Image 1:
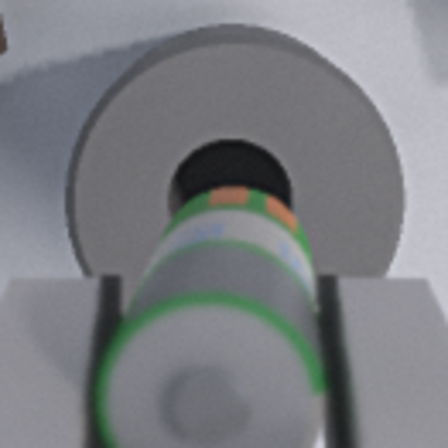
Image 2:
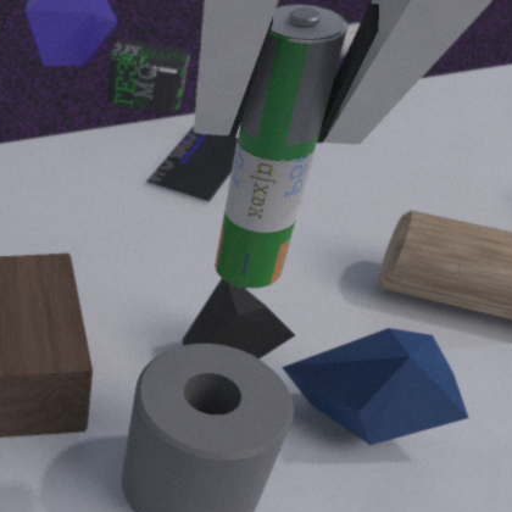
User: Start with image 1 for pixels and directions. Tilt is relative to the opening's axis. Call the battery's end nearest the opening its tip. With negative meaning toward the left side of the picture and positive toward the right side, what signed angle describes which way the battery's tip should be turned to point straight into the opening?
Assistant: -2°
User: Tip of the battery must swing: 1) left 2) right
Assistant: 1
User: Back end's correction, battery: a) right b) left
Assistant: a
